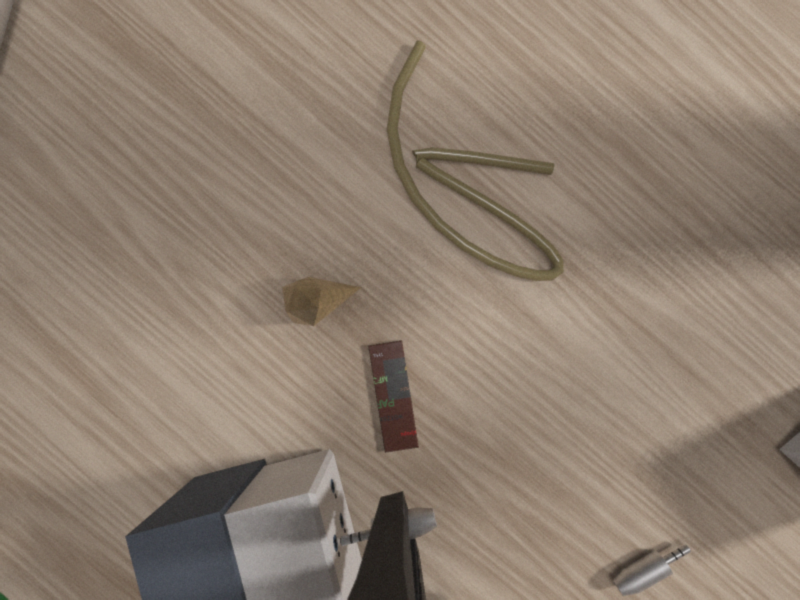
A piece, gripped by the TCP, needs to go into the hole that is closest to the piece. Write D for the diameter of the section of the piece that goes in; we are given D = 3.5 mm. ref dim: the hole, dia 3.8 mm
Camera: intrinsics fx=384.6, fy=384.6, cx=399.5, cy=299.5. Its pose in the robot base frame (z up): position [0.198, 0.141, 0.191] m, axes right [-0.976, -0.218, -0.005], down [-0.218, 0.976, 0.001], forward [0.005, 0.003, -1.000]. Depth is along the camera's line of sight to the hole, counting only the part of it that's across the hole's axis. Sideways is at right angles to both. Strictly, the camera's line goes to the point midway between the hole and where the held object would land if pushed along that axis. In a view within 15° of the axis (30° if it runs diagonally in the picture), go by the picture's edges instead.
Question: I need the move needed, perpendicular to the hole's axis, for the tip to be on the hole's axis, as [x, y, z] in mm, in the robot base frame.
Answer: [0.0, 0.1, 0.1]
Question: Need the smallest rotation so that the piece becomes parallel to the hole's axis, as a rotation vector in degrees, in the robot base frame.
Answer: [0, 0, 0]
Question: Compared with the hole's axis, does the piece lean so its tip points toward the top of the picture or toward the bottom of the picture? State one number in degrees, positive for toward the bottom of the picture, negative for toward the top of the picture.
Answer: 0
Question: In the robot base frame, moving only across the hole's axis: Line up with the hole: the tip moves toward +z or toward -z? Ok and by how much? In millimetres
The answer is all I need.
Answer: 0 mm
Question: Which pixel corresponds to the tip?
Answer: [340, 541]
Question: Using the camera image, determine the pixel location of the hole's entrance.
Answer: [335, 543]
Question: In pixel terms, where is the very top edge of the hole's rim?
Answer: [334, 537]
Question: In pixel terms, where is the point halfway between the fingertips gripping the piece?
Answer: [399, 522]
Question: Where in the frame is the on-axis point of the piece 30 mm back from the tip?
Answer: [411, 523]
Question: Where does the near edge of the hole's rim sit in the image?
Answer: [334, 543]
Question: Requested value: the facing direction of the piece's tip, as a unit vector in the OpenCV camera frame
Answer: [-0.97, 0.25, 0.01]
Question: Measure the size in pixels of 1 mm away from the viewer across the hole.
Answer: 0.7
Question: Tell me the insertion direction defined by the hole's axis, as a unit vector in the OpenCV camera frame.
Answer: [-0.97, 0.25, 0.01]
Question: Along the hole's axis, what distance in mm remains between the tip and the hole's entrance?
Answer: 2 mm
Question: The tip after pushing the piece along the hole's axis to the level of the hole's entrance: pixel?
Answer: [335, 542]
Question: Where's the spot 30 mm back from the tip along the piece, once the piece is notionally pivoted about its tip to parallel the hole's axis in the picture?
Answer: [411, 522]
